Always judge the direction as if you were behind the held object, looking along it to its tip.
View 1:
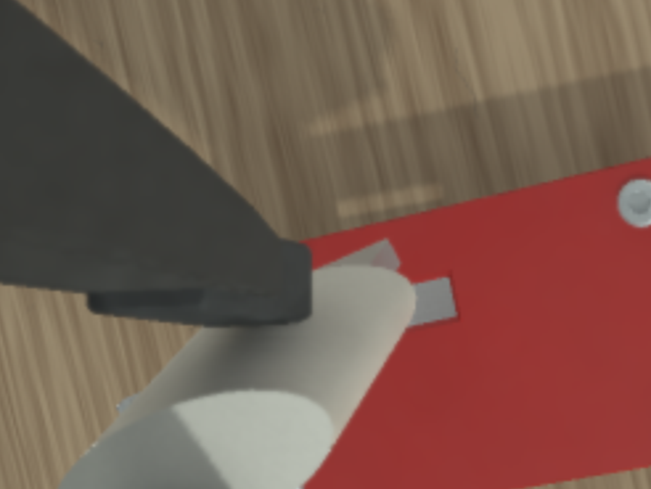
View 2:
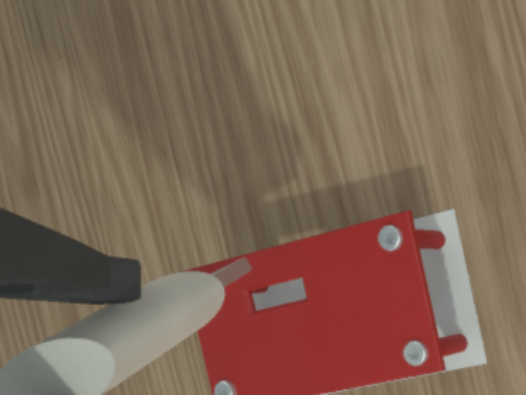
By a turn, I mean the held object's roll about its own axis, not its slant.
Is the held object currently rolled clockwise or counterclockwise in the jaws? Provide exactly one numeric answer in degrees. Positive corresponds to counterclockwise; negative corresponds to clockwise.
22
